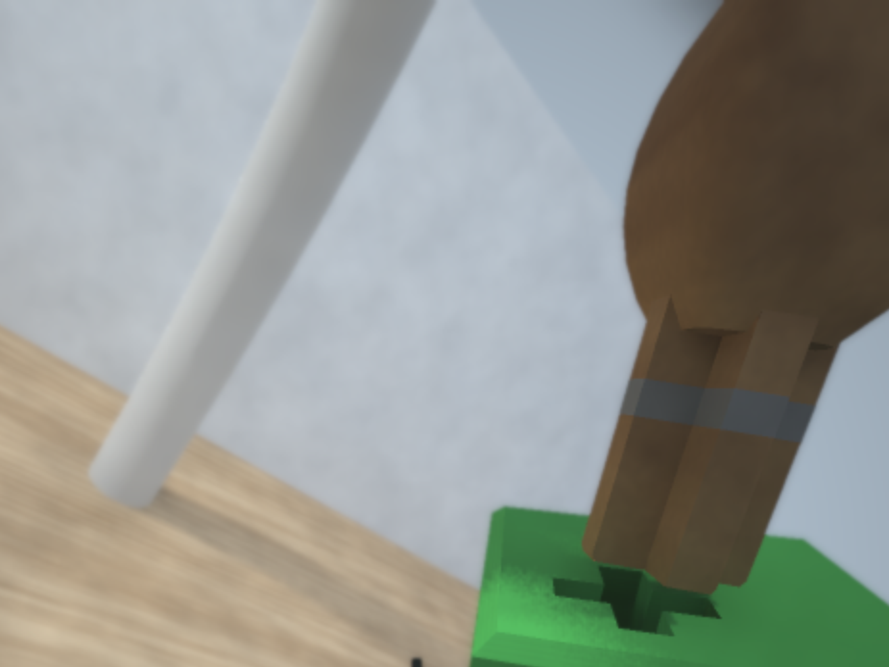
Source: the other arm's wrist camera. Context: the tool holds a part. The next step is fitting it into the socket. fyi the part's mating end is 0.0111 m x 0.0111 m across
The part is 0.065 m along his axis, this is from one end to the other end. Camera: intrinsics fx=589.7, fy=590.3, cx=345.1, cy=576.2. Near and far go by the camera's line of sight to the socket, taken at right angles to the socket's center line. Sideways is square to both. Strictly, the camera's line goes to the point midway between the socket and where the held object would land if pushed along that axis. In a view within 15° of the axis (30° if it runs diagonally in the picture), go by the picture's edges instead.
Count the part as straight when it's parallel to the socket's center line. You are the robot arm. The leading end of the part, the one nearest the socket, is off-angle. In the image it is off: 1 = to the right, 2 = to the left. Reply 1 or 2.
2
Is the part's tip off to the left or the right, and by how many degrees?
The left, 3°
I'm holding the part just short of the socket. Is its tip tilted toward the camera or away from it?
Toward the camera.
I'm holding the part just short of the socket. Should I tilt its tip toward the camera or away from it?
Away from the camera.
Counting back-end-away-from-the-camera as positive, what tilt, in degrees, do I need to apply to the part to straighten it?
-8 degrees
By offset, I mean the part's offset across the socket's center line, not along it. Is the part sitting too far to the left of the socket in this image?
No
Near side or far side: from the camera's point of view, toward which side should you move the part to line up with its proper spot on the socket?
Near side
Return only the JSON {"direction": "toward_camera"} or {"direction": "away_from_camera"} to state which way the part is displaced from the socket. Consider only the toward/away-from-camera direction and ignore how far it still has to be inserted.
{"direction": "away_from_camera"}
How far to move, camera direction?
1.9 mm toward the camera.
